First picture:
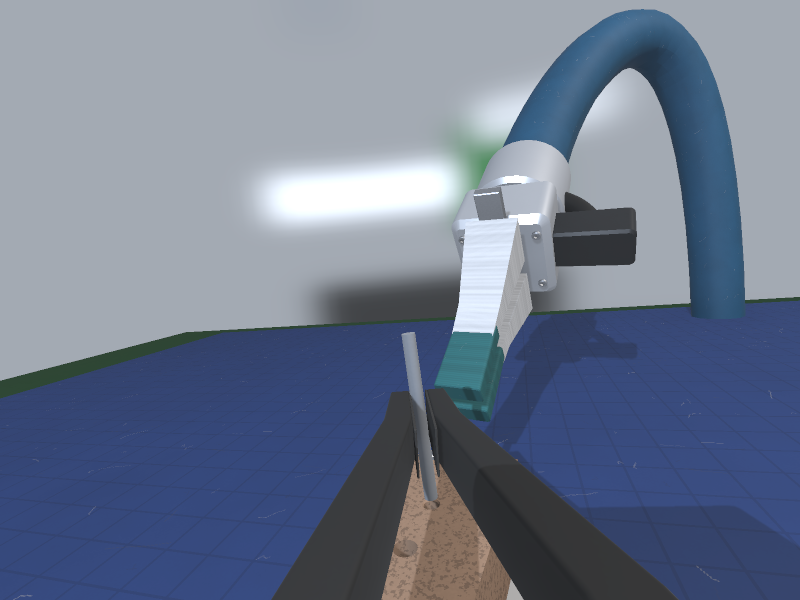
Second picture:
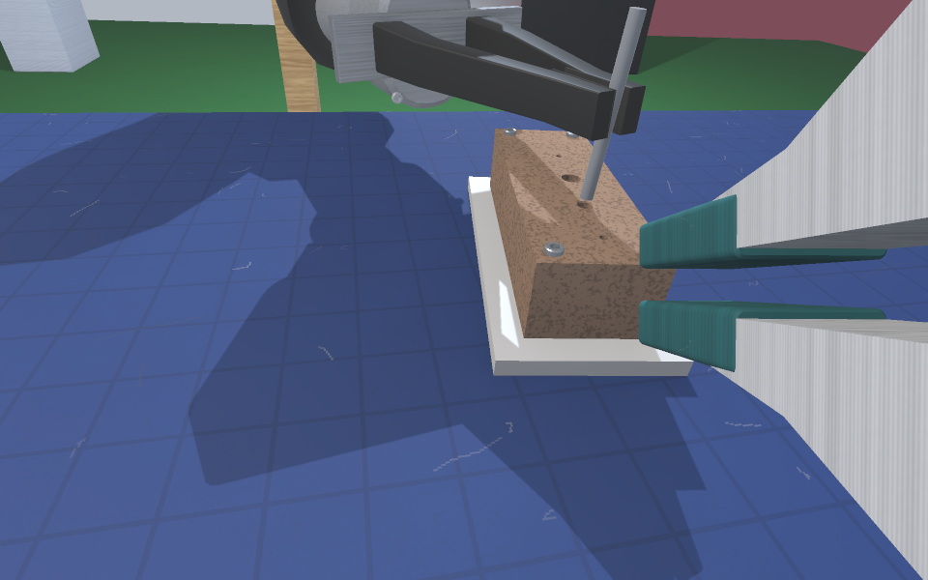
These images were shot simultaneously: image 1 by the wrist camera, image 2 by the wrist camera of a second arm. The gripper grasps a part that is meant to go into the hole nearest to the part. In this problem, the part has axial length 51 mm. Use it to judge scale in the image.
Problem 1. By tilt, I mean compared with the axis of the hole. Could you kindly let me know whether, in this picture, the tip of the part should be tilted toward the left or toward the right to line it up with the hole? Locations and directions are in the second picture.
The tip should be tilted toward the right.

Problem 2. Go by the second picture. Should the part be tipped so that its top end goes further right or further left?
left

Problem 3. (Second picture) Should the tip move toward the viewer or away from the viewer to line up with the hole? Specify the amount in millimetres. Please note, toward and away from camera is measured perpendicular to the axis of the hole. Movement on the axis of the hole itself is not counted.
0.0 mm

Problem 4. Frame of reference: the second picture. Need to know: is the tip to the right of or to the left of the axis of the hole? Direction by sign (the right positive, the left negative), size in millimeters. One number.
-0.3

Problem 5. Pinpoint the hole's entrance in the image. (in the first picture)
(431, 504)

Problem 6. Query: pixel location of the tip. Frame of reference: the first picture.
(431, 497)

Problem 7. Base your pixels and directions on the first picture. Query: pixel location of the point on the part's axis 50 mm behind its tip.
(408, 337)

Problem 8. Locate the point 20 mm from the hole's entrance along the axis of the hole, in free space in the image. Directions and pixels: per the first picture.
(425, 442)

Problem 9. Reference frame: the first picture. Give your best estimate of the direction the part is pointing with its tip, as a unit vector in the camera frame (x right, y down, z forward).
[0.14, 0.99, 0.07]

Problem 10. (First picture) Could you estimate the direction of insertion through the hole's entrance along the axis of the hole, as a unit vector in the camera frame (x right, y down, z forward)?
[0.10, 0.99, 0.10]

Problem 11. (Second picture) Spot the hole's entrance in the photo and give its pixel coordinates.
(585, 204)

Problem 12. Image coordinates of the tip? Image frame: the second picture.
(586, 197)

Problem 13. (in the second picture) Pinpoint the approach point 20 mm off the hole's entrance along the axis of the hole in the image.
(599, 141)

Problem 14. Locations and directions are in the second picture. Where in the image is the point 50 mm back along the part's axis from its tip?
(637, 13)

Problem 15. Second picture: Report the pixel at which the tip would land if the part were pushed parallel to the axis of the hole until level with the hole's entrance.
(584, 204)

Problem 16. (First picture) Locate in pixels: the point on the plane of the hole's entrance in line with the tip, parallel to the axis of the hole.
(431, 504)
